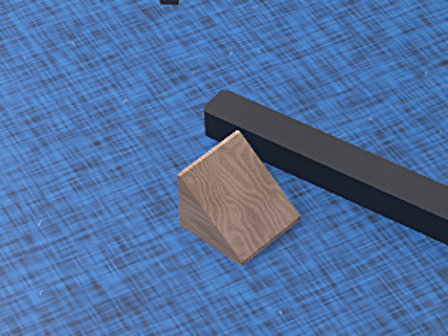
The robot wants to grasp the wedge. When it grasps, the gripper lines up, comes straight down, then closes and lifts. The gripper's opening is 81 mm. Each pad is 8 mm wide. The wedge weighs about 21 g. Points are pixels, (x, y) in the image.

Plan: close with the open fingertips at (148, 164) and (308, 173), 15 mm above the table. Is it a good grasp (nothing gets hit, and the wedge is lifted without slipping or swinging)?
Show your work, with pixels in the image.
Way in: clear.
The fingers overlap it by 19 mm from their tips.
They meet a corner or a slope.
That's too steep for friction to hold.
Answer: No.
